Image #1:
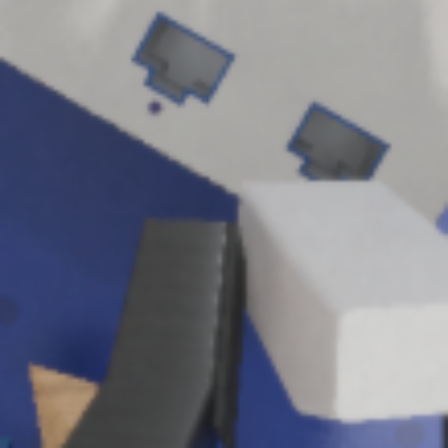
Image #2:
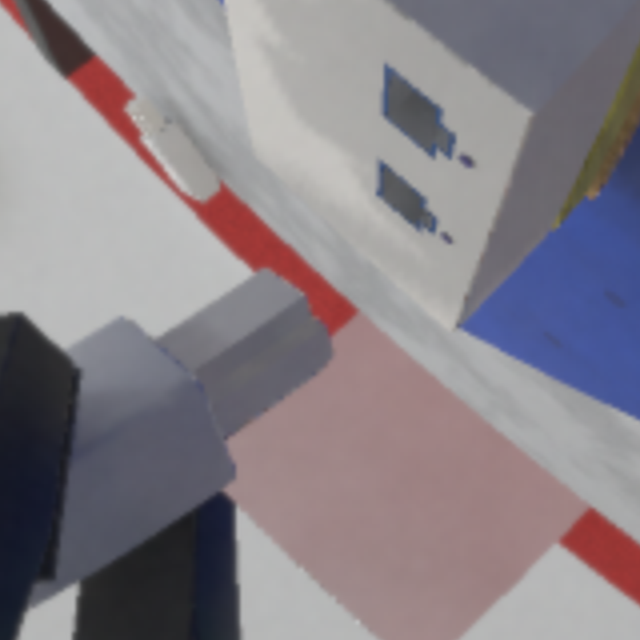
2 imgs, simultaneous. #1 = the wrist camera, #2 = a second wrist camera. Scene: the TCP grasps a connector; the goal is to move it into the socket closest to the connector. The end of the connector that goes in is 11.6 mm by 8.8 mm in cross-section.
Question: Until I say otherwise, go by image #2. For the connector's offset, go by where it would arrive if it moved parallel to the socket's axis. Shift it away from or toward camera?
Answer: Toward

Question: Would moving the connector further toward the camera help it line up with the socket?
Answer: Yes

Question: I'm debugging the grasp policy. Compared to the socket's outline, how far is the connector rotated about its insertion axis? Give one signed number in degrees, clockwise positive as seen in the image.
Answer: -28.5°

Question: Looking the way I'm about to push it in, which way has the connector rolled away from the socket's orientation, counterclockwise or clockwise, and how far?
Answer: Counterclockwise, 28.5°.

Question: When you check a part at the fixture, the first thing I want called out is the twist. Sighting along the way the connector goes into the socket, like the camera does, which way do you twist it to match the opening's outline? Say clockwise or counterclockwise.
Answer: clockwise

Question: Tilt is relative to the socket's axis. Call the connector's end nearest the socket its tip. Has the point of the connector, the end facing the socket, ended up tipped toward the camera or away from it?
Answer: Away from it

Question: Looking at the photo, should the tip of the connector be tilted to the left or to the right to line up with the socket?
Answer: To the left.

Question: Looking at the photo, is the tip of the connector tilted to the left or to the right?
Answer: To the right.

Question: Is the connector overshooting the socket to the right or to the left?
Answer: right

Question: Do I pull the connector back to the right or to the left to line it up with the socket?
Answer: left

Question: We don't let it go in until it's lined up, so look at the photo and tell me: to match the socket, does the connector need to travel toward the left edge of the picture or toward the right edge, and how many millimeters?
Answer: Toward the left edge, 8 mm
